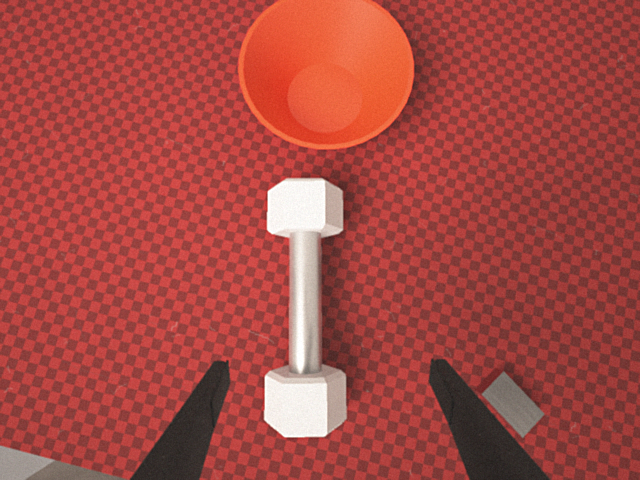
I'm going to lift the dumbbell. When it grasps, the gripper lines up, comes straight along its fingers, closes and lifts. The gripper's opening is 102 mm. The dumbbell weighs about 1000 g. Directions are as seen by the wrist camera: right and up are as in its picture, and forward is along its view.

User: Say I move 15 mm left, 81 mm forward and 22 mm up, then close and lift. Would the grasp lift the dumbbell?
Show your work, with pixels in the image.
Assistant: Open fingertips: (237, 301) and (374, 300)
Their height above the table: 25 mm
Way in: clear.
The fingers overlap it by 17 mm from their tips.
Width at the pads: 23 mm
Once gripped, the pads press on it head-on.
Weight: about 1000 g
Center of mass: (305, 300)
The pads can hold that.
Answer: Yes
